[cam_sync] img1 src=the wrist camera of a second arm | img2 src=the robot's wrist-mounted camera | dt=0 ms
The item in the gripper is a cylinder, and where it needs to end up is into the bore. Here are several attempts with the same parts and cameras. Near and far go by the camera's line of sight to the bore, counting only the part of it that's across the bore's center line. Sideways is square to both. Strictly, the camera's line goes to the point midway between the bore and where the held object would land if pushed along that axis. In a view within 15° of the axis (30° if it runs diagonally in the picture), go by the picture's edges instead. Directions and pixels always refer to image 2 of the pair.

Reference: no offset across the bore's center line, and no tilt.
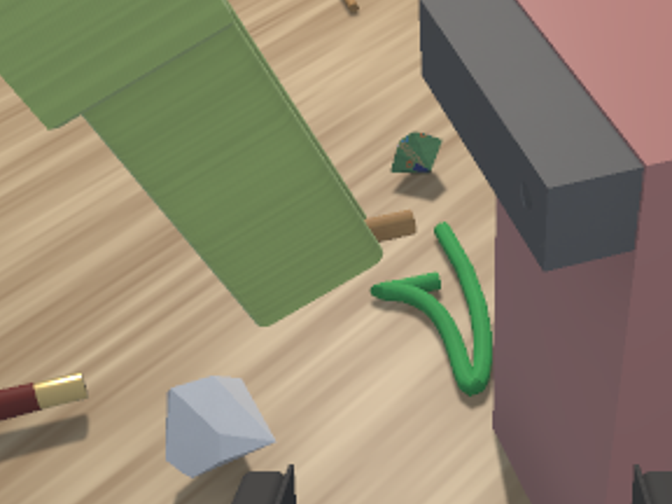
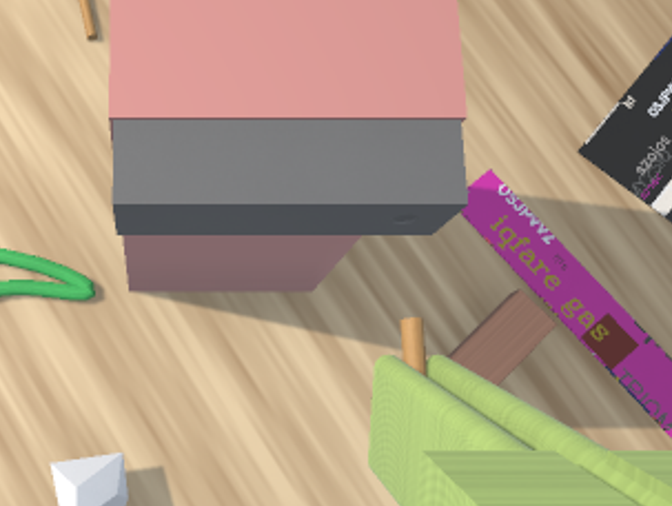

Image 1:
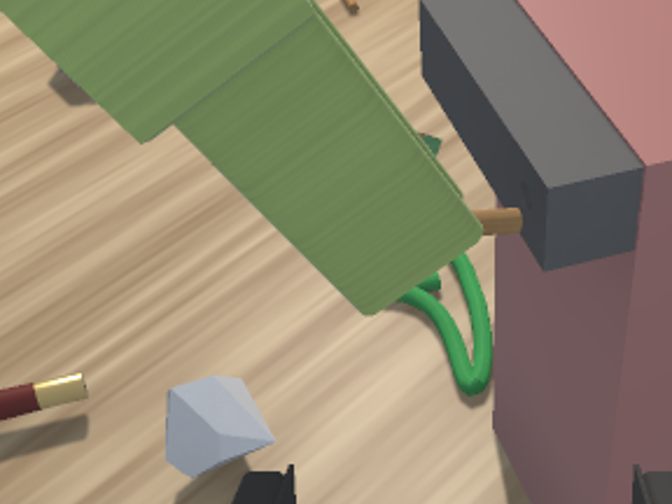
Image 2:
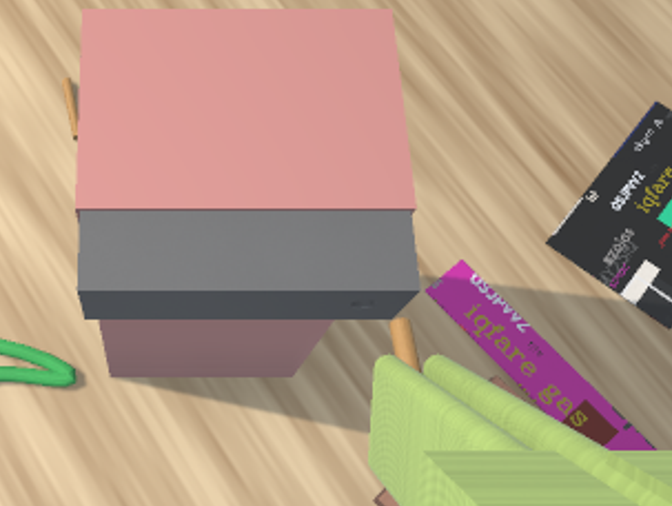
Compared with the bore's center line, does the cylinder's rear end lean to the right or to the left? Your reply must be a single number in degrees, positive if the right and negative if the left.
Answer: 4

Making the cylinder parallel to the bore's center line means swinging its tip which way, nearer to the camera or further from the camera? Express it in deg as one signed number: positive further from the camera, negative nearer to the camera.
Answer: -11

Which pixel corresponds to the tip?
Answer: (399, 323)

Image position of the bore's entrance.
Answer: (362, 304)
